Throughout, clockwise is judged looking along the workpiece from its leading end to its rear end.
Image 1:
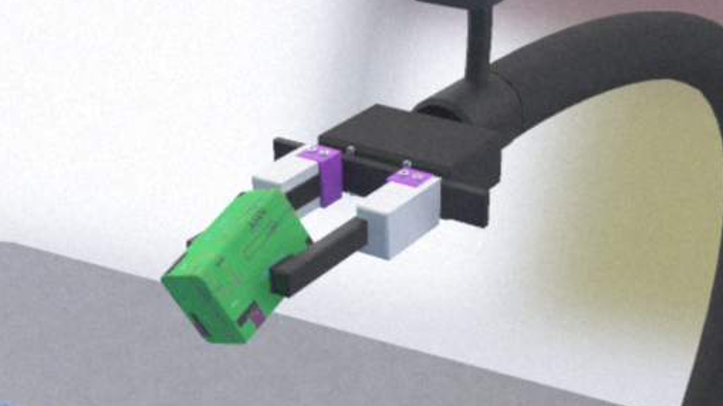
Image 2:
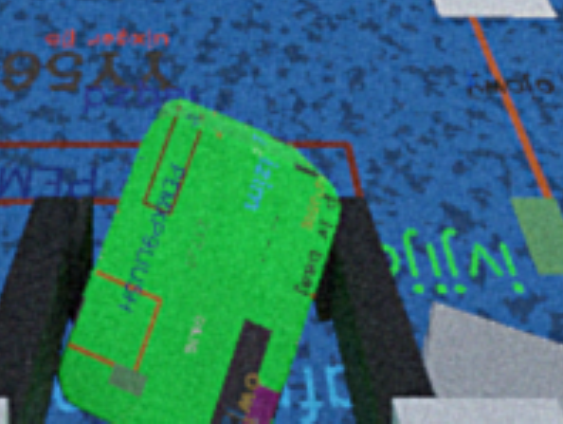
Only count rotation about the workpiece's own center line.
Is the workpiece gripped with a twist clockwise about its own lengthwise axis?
No
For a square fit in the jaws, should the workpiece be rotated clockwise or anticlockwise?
Clockwise
